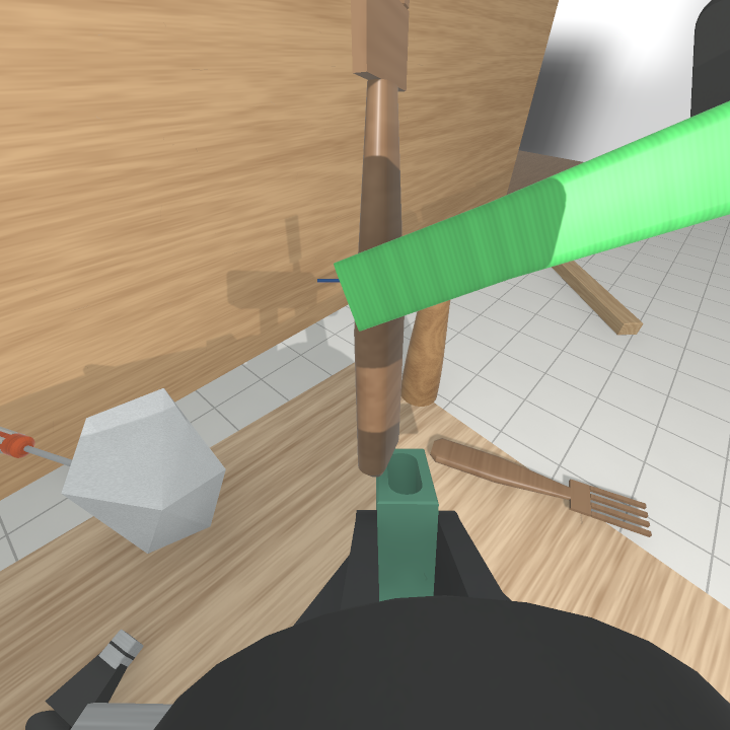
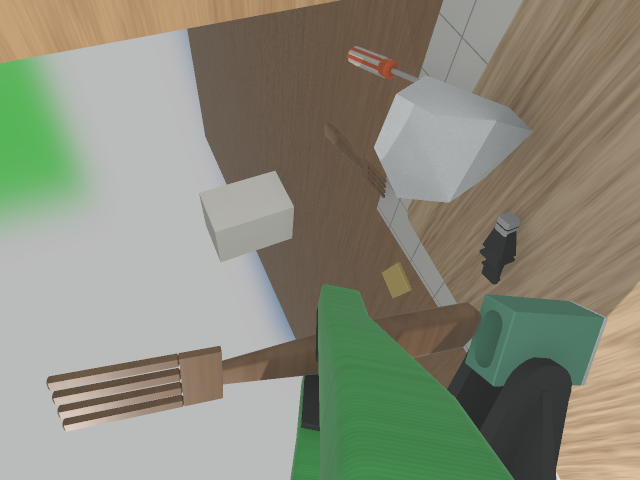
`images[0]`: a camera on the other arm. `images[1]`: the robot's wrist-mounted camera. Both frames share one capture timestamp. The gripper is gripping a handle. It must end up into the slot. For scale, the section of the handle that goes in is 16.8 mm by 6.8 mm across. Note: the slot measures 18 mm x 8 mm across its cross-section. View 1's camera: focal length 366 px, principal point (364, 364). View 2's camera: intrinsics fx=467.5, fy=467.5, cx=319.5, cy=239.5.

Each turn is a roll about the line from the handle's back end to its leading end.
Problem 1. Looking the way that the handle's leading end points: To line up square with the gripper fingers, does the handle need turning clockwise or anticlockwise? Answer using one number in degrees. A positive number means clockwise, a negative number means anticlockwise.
-20
